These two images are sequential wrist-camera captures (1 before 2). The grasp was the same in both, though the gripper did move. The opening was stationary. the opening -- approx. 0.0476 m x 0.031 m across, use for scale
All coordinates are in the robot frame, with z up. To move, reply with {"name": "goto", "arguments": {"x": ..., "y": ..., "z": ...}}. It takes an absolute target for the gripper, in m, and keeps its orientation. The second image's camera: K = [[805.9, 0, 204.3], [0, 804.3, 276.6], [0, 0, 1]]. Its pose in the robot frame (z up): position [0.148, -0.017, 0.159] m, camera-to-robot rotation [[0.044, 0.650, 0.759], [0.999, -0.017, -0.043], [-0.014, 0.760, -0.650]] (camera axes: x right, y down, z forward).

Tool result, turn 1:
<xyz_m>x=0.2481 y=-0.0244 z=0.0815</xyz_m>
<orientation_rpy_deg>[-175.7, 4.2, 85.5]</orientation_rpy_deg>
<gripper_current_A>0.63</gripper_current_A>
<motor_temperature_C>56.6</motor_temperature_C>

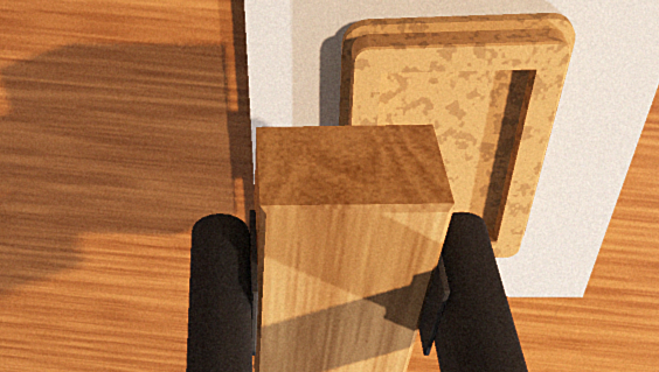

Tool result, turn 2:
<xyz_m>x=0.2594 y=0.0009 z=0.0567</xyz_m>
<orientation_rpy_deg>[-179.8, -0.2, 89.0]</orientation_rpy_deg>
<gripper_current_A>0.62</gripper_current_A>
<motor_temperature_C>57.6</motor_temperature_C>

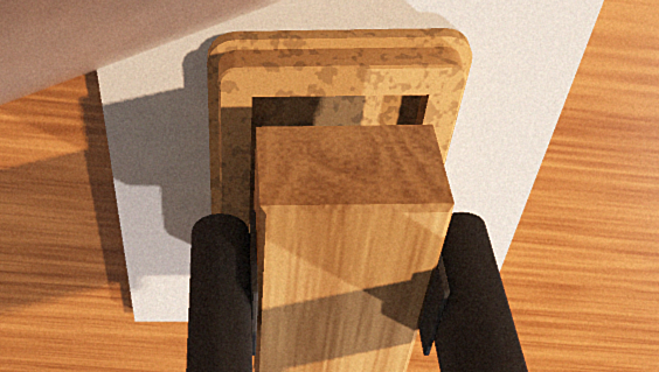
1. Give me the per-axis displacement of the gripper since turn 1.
x=0.0113 y=0.0253 z=-0.0248
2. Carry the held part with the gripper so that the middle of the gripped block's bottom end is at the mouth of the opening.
{"name": "goto", "arguments": {"x": 0.2594, "y": 0.0009, "z": 0.0500}}
